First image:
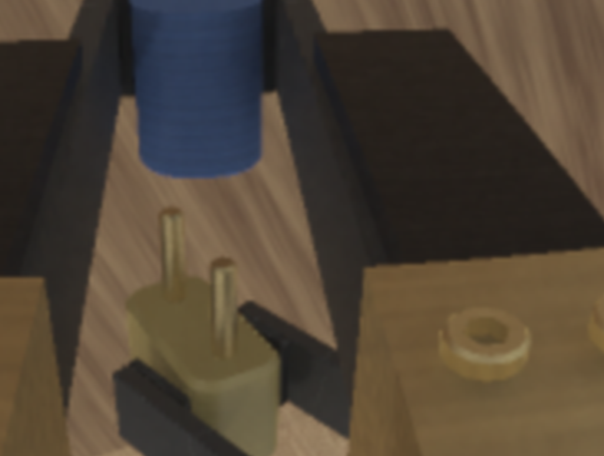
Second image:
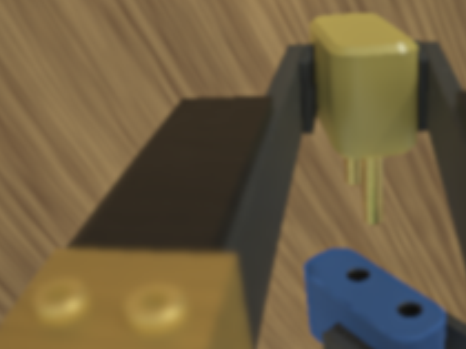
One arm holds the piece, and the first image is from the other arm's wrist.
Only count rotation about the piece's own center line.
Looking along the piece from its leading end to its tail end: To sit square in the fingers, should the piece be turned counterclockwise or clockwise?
Counterclockwise
